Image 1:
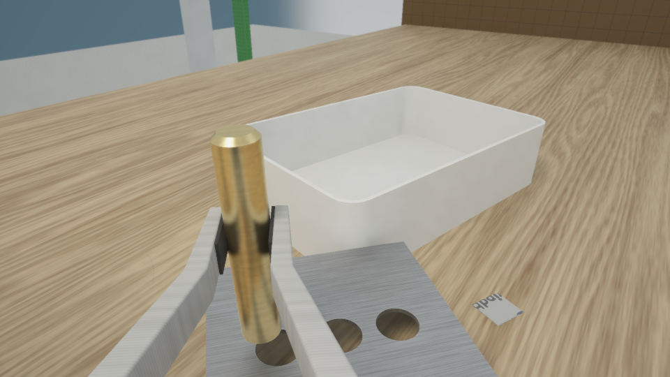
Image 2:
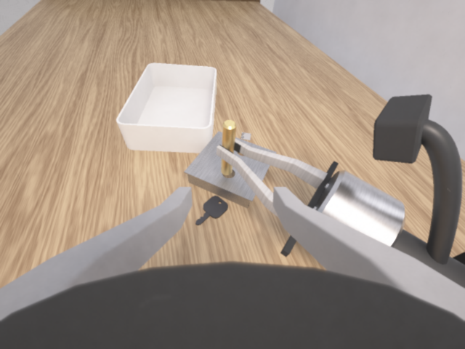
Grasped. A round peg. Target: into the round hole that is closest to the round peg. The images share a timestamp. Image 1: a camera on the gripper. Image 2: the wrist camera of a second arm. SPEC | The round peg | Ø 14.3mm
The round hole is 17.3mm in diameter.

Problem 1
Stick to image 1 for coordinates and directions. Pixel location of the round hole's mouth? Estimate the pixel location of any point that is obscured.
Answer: [278, 346]
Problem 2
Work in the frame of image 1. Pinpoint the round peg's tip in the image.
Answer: [262, 332]
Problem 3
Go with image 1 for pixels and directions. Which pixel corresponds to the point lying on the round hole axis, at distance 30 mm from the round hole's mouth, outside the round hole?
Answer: [274, 283]
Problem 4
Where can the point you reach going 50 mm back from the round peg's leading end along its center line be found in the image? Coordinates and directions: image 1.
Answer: [246, 215]
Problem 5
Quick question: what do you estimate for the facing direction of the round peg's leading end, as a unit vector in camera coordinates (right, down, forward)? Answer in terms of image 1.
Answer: [0.02, 0.88, 0.48]
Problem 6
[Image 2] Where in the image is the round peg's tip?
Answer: [226, 171]
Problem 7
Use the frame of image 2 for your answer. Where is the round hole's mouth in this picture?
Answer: [228, 173]
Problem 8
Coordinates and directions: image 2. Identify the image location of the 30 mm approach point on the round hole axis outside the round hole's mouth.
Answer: [230, 157]
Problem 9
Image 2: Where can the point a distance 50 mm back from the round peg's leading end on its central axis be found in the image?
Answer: [228, 143]
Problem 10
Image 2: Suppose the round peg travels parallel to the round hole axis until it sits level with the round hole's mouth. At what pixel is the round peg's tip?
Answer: [226, 175]
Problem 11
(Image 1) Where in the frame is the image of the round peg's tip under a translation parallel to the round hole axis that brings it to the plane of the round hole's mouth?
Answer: [263, 347]
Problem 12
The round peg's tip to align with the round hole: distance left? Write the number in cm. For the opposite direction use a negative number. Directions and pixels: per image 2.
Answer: -0.31
